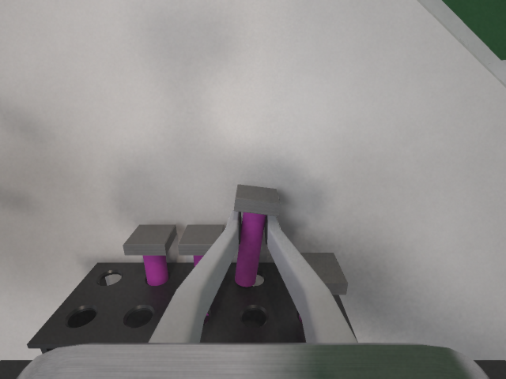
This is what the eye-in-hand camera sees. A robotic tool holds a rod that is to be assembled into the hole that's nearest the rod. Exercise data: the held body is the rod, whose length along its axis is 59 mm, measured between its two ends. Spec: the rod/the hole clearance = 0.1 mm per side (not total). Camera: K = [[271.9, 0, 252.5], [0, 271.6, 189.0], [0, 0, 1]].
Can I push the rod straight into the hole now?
No. Swing the rod's rear end 7 deg left and 3 deg to the near side, pivoting on its tip. Shift the rod 0.0056 m right and 0.0058 m to the far side. Then slide it straight in.
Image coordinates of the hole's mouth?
(253,277)
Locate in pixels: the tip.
(245,279)
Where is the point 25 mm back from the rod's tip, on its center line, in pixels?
(250,245)
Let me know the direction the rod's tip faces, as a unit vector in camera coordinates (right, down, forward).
[-0.13, 0.94, 0.32]
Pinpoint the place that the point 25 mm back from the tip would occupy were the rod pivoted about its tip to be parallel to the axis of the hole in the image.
(244,246)
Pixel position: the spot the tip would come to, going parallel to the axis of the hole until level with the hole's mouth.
(245,283)
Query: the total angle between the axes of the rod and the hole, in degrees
8 deg
